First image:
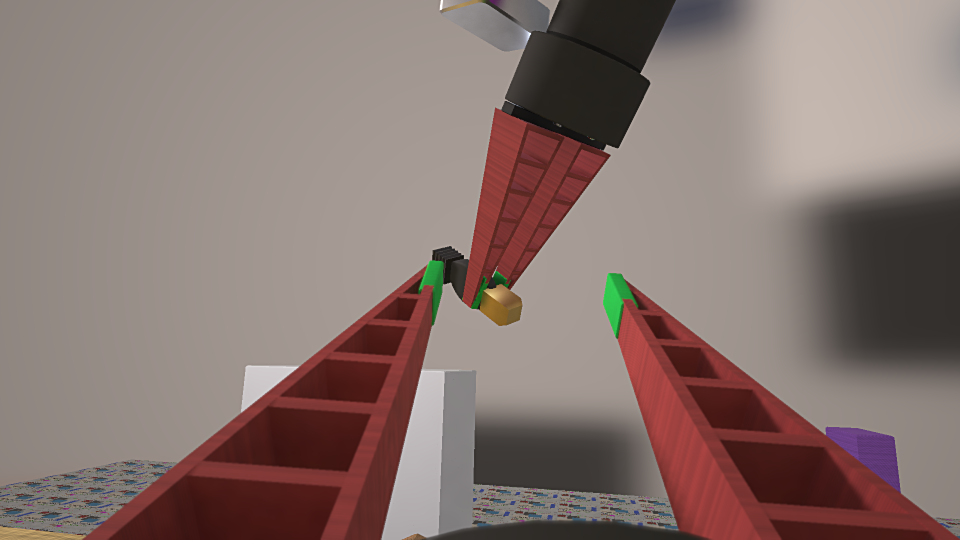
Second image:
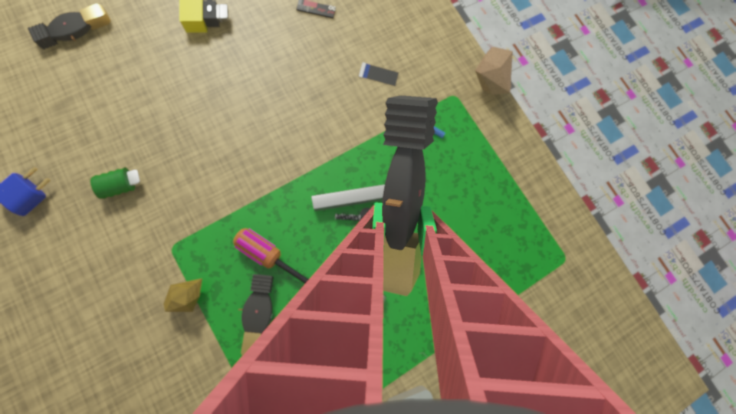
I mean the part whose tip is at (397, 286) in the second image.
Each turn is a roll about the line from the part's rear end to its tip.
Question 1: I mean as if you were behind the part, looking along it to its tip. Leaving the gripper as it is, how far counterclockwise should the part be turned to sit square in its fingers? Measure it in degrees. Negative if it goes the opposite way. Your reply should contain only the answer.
17
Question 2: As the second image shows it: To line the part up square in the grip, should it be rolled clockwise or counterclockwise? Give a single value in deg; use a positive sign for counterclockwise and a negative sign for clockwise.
17
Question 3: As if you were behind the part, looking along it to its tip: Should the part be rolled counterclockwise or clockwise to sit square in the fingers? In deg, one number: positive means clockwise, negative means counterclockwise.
-17
